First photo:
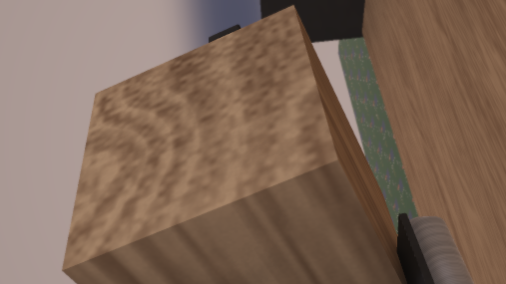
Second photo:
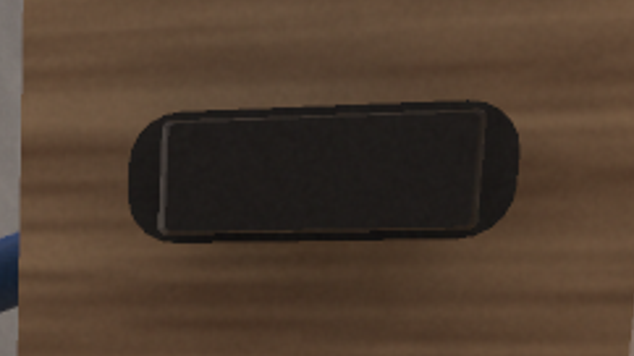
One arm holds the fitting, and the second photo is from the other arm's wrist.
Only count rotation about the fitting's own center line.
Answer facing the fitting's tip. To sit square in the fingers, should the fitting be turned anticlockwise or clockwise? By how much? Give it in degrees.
Anticlockwise, 20 deg
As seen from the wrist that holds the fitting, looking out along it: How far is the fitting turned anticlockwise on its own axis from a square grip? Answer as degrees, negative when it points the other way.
20
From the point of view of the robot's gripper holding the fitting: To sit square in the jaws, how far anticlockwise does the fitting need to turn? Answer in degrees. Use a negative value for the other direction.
-20
